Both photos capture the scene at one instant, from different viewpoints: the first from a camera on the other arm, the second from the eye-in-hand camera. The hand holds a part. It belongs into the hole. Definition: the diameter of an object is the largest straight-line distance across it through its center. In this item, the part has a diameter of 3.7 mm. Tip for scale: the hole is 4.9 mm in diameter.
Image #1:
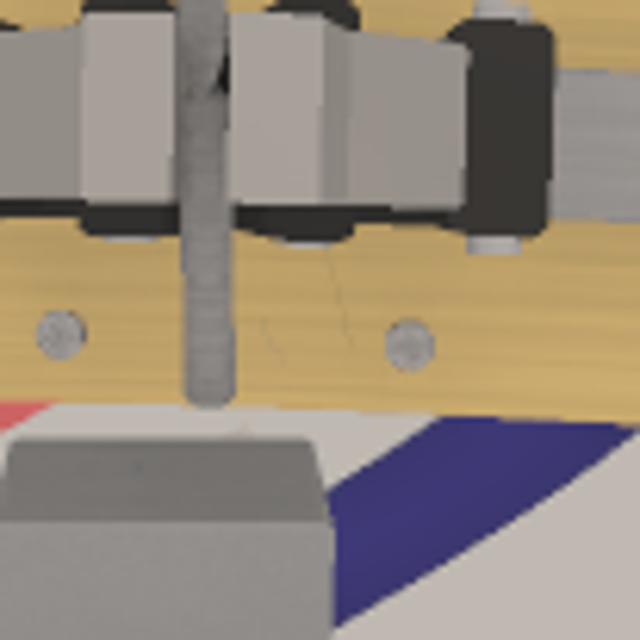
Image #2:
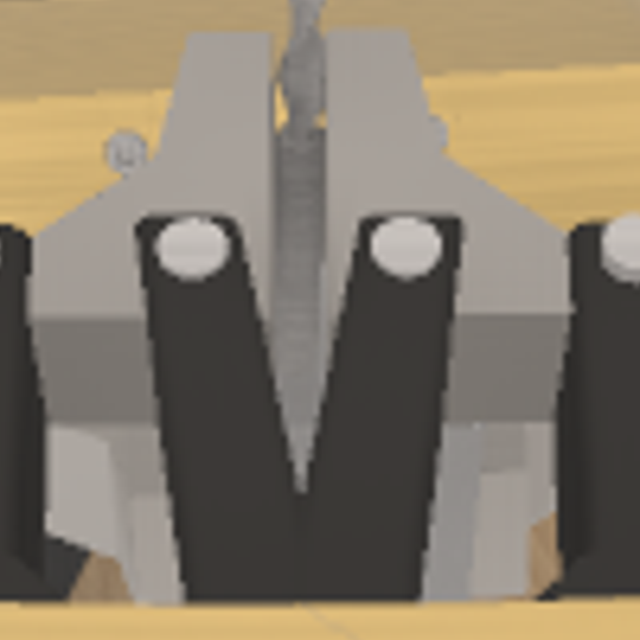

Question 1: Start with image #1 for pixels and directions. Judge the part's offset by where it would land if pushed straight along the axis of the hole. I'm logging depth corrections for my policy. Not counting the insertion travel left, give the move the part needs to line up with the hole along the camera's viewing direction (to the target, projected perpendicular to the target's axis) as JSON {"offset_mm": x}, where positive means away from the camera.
{"offset_mm": -4.0}
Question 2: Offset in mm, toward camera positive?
-4.0 mm
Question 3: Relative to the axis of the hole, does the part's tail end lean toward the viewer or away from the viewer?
Toward
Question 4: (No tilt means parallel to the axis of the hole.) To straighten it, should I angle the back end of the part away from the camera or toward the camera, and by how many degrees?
Away from the camera, 3 degrees
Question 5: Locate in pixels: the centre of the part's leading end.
[210, 400]
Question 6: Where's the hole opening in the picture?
[110, 467]
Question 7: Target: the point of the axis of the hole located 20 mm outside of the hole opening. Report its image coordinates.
[108, 194]
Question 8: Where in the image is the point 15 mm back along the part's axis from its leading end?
[206, 202]
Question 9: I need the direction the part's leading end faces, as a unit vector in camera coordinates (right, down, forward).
[0.03, 0.87, 0.49]
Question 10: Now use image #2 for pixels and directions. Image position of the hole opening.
[376, 357]
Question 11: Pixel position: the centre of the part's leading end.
[294, 364]
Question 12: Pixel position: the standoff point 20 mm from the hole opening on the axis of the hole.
[383, 171]
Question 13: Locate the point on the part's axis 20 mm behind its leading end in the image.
[299, 162]
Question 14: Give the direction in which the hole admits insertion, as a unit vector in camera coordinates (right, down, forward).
[0.00, 0.80, 0.59]
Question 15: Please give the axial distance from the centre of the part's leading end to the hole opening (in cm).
0.38
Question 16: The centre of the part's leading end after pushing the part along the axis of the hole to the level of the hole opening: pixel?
[294, 397]
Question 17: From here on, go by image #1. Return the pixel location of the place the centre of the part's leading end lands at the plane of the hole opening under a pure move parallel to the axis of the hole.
[209, 450]
